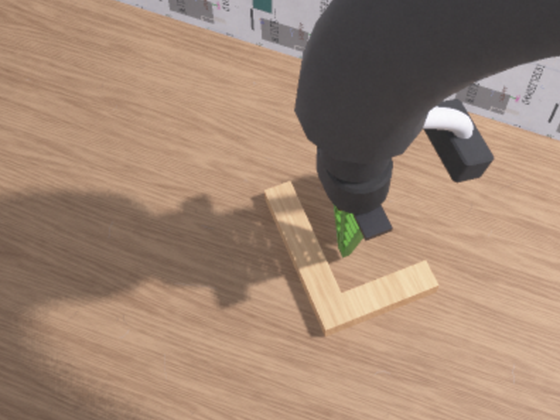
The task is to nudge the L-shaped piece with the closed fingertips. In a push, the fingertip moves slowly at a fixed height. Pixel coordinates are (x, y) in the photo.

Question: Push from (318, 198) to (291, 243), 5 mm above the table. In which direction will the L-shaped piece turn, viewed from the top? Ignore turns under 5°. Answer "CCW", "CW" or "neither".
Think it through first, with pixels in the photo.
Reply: In the photo, it goes mostly down.
The center of mass is at (336, 269).
The push's line passes left of the center of mass.
Pushing down, left of the center of mass, turns it counterclockwise.
Answer: CCW
